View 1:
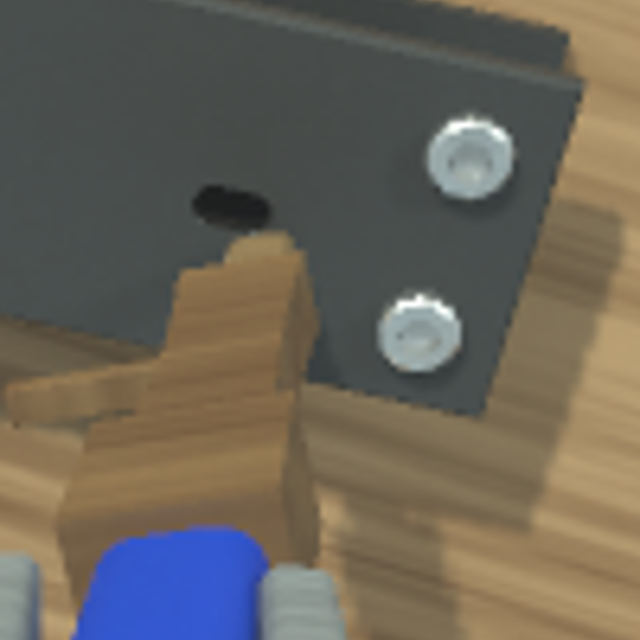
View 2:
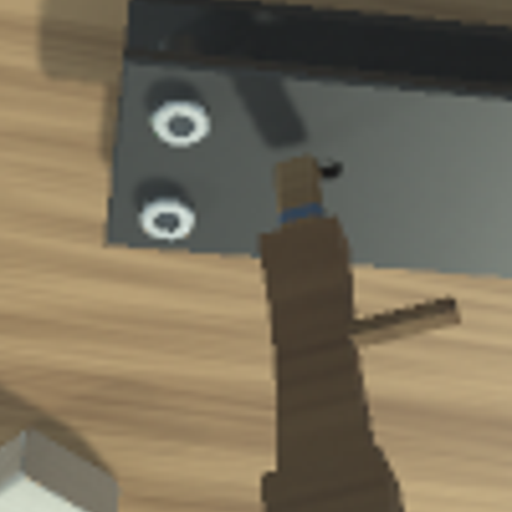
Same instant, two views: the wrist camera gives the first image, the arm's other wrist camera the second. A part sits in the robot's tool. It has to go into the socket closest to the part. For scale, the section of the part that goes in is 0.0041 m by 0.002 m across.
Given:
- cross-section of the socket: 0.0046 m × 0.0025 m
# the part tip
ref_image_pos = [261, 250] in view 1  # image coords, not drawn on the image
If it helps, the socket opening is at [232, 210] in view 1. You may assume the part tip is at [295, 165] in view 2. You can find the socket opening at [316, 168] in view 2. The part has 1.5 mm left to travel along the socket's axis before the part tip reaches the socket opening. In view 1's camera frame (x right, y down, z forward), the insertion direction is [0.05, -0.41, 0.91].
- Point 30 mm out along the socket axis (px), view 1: [208, 465]
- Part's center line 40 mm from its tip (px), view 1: [188, 551]
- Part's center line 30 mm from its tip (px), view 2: [328, 457]
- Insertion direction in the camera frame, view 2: [-0.04, -0.59, 0.81]
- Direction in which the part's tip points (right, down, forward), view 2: [-0.10, -0.67, 0.74]
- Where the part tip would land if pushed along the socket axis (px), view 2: [295, 154]
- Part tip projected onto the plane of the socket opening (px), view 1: [261, 240]
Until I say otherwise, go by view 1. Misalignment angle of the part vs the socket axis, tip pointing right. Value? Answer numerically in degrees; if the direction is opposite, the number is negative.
3
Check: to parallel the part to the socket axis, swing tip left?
Yes
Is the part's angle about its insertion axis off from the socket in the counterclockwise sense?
Yes.
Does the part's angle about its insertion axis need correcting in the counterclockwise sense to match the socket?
No.
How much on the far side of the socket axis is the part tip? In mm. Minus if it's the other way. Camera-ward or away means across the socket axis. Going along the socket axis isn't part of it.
1.8
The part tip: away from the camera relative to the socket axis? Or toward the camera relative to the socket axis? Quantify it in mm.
Away, 1.8 mm
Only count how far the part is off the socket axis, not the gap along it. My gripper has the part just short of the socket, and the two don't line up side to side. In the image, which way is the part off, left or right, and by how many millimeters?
Right, 1.9 mm
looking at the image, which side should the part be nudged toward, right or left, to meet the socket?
left
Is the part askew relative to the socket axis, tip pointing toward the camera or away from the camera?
Away
